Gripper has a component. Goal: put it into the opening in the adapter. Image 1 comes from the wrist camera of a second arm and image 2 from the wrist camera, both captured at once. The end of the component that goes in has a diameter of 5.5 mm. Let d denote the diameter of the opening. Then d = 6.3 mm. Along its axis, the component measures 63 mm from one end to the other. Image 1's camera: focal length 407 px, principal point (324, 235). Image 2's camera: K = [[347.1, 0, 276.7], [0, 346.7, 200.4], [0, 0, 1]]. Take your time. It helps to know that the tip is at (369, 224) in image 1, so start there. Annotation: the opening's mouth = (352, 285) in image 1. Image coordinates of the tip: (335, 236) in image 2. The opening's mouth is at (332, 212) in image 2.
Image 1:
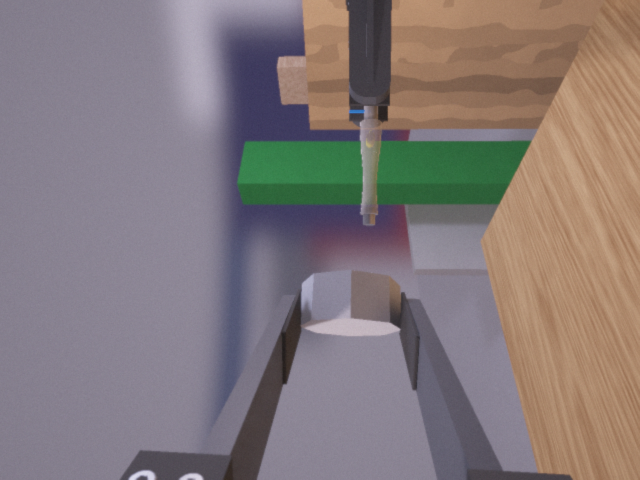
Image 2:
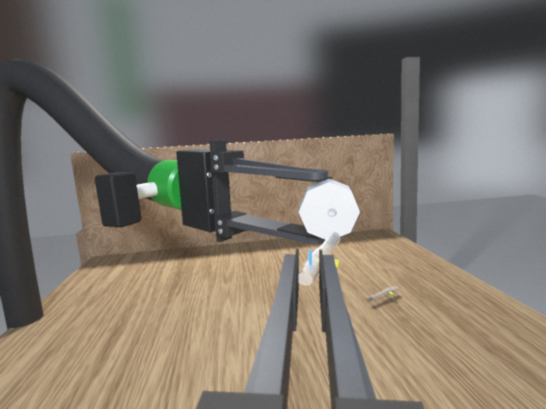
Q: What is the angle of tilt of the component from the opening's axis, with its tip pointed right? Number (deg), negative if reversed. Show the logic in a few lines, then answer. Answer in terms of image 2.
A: Tip at (335, 236)
50 mm back along its center line: (312, 268)
If it were straight, that would be at (343, 269)
The difference has a component of 29.5 px left
At about 2.11 px/mm, that's 29.5 / 2.11 = 14.0 mm
Its tail end leans asin(14.0 / 50) = 16° that way, so its tip points right
So: 16
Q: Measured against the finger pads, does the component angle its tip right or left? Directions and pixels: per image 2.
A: Right
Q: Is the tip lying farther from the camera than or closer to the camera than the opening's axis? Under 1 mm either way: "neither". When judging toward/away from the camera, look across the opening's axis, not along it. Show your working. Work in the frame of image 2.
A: Image 2: tip at (335, 236), opening at (332, 212)
Image 1: tip at (369, 224), opening at (352, 285)
Let g be the gap along the axis, d the offset away from image 2's camera, and s the offset to the right in image 2
s ≈ -1.4 mm
In image 2 it looks 14.2 mm out along the axis: 0.26 g + 0.97 d + 0.01 s = 14.2
In image 1 it looks 27.9 mm out along the axis: 0.96 g - 0.06 d - 0.26 s = 27.9
Solving: g = 29.1 mm, d = 6.9 mm
So: Farther
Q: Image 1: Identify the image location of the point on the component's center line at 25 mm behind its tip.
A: (370, 170)
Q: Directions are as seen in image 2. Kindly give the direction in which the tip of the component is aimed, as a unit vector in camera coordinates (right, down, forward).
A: [0.37, -0.22, 0.90]
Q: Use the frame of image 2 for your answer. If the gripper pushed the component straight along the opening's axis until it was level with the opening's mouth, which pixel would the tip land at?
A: (332, 222)
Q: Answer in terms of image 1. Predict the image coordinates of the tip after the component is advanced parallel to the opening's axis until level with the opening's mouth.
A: (368, 286)
